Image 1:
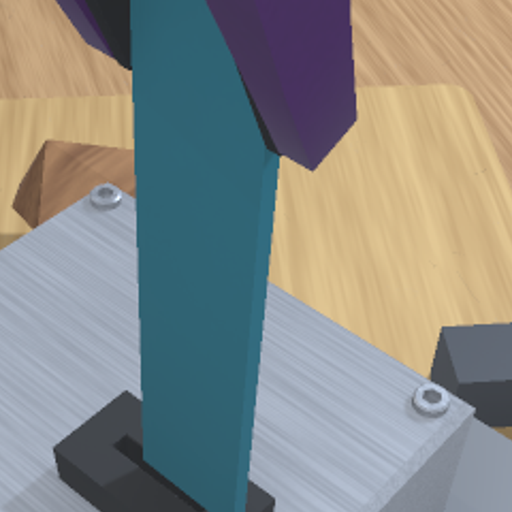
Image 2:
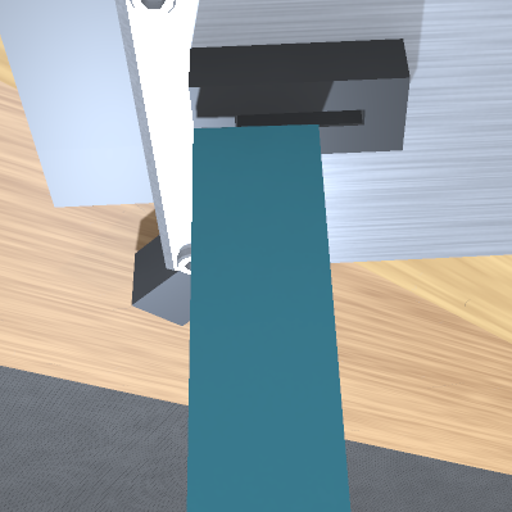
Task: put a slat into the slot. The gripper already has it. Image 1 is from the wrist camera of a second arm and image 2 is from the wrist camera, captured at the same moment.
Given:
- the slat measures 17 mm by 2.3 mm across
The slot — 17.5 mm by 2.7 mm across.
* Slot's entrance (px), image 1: (162, 472)
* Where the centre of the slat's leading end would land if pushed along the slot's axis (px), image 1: (192, 497)
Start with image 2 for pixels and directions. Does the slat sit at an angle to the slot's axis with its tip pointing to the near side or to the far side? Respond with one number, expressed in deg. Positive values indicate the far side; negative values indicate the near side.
-3
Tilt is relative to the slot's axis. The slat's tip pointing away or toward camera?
toward
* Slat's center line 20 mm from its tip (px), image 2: (260, 255)
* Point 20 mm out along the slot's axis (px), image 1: (154, 379)
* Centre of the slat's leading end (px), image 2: (256, 130)
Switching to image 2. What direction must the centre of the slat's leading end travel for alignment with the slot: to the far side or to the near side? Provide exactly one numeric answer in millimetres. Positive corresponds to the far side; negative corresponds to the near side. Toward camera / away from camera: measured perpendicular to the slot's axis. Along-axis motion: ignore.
+0.2
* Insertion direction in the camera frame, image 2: [-0.05, -0.75, 0.66]
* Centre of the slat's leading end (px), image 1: (192, 490)
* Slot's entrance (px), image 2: (300, 120)
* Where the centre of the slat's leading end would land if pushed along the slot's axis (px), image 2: (255, 121)
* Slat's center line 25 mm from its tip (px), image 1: (196, 362)
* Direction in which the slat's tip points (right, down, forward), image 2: [-0.05, -0.79, 0.61]
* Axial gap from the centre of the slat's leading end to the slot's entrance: 1.7 mm
